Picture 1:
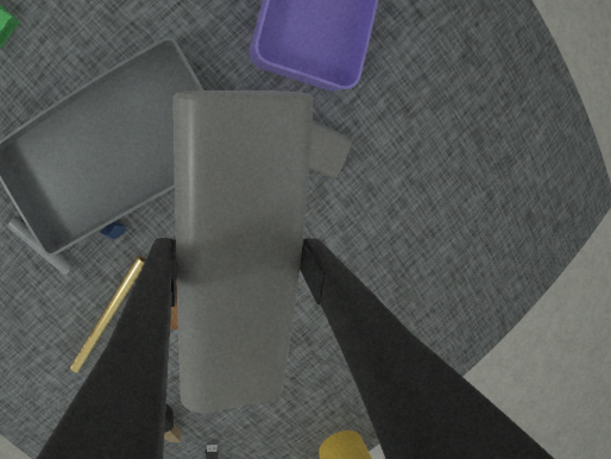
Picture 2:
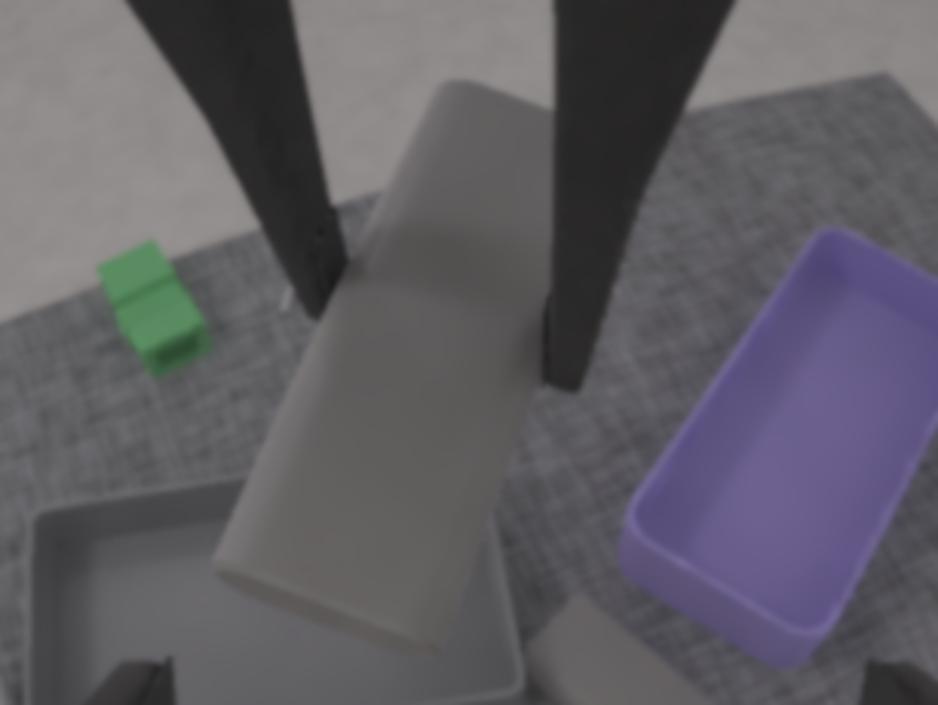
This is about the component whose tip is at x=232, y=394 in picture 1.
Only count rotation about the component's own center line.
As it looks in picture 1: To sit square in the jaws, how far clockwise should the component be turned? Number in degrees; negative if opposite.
12
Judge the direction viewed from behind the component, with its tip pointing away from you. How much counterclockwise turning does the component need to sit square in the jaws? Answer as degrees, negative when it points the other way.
-12
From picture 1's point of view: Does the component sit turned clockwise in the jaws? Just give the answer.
no
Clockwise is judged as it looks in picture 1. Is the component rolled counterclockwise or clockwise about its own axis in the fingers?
counterclockwise
